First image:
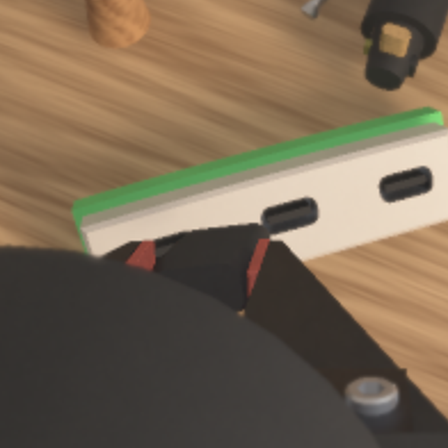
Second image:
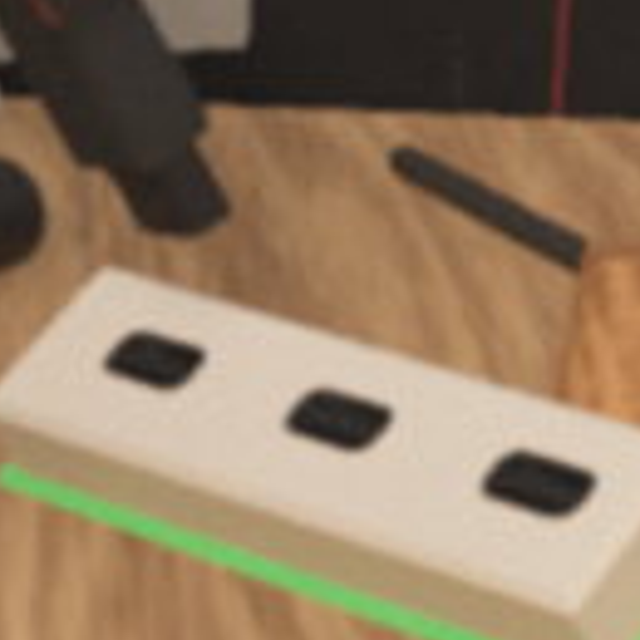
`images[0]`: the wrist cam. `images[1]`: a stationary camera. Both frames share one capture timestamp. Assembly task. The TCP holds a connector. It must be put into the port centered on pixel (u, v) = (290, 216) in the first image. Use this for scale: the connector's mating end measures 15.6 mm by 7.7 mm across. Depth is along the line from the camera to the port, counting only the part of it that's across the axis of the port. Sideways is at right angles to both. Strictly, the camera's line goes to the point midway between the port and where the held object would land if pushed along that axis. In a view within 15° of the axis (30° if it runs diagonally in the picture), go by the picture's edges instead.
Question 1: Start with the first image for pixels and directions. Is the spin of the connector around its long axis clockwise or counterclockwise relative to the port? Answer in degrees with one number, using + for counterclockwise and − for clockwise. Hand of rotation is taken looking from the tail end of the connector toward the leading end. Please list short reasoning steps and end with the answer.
Across its leading end, its midline runs from (203, 245) to (266, 238)
Matched to the port, that would run from (204, 248) to (266, 235)
So it's rolled about 6° clockwise
So: -6

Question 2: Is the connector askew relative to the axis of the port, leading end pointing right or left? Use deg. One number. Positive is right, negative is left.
11

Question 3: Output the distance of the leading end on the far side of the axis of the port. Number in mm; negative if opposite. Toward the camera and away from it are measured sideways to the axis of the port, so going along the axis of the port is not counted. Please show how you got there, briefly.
The first image: leading end at (235, 241), port at (290, 216)
The second image: leading end at (186, 220), port at (338, 419)
Let g be the gap along the axis, d the offset away from the first image's camera, and s the offset to the right in the first image
s ≈ -15.7 mm
In the first image it looks -2.4 mm out along the axis: 0.32 g + 0.94 d + 0.11 s = -2.4
In the second image it looks 31.2 mm out along the axis: 0.78 g - 0.43 d - 0.47 s = 31.2
Solving: g = 25.4 mm, d = -9.4 mm
So: -9.4

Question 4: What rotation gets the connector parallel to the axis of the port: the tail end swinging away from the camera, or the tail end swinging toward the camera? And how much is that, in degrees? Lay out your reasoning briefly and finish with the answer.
Leading end at (235, 241)
30 mm back along its center line: (213, 272)
If it were straight, that would be at (251, 284)
The difference has a component of 26.9 px toward the camera
At about 4.53 px/mm, that's 26.9 / 4.53 = 5.9 mm
Its tail end leans asin(5.9 / 30) = 11° that way, so its leading end points away from the camera
So: 11° away
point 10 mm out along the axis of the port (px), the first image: (296, 225)
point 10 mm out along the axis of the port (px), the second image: (306, 366)
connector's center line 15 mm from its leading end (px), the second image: (130, 121)
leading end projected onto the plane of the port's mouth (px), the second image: (269, 358)
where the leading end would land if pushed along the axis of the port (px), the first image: (224, 214)
